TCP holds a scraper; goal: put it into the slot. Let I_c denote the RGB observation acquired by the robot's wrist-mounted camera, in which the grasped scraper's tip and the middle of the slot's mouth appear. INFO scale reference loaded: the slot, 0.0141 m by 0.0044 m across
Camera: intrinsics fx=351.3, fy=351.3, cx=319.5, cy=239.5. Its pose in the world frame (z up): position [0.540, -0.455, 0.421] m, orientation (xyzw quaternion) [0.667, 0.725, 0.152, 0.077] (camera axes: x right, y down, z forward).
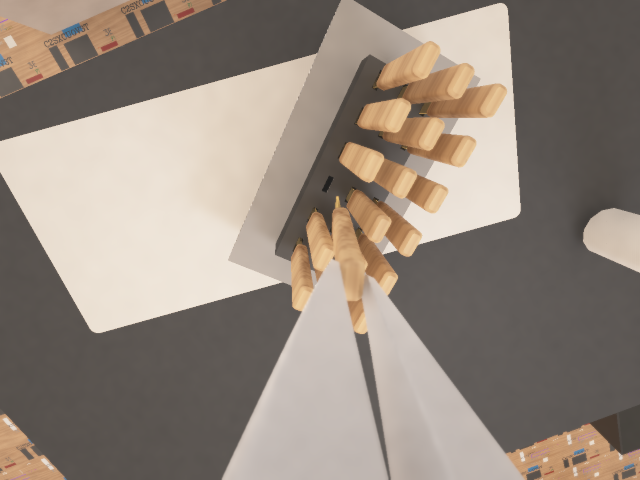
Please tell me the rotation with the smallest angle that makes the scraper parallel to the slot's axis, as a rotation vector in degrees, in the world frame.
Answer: [-5, -1, 0]
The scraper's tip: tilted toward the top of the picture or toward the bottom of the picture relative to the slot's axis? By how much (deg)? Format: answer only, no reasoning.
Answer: up, 1 degree
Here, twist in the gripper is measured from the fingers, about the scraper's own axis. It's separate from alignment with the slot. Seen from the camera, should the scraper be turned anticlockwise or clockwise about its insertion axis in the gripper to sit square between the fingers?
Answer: Clockwise
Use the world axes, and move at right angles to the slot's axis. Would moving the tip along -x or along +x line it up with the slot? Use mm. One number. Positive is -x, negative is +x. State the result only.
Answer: 4.4
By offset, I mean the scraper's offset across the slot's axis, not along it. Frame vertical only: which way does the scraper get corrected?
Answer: Toward the top
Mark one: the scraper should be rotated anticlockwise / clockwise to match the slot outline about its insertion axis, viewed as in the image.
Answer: clockwise
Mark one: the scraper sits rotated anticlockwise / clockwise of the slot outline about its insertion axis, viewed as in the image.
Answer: anticlockwise
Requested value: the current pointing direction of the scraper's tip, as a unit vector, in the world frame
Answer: [-0.02, 0.09, -1.00]
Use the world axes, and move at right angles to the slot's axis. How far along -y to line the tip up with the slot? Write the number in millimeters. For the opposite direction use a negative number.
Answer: 1.3
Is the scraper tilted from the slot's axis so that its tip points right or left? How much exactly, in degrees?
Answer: right, 5 degrees
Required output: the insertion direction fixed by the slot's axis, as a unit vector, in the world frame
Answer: [0.00, 0.00, -1.00]
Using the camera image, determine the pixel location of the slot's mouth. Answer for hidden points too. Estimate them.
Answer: (327, 184)
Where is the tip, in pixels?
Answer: (336, 201)
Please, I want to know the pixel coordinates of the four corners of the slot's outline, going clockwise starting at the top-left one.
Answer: (329, 175), (333, 177), (326, 192), (321, 190)
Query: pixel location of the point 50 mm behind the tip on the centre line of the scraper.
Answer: (340, 221)
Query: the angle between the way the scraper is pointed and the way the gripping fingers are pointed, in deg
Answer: 0 degrees
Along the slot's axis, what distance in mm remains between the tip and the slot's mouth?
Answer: Can't tell exactly from nearly end-on: probably 24 to 55 mm. A side view would settle it.
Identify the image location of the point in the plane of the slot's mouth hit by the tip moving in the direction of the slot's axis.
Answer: (328, 189)
